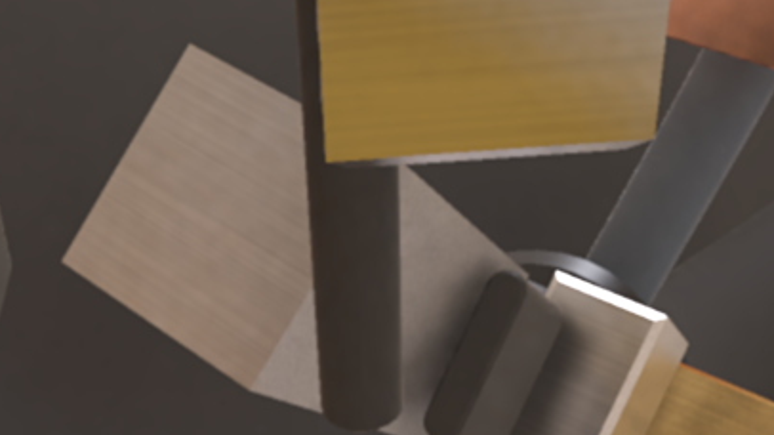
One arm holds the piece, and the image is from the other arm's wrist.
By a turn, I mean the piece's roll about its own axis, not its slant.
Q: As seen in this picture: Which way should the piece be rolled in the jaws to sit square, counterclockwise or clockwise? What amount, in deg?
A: Counterclockwise, 6.6°
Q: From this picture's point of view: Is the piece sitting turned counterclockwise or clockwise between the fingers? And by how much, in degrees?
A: Clockwise, 6.6°
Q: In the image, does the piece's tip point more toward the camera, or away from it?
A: Toward
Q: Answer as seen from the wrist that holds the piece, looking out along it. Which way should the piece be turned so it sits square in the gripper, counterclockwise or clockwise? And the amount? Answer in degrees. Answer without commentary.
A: Clockwise, 6.6°
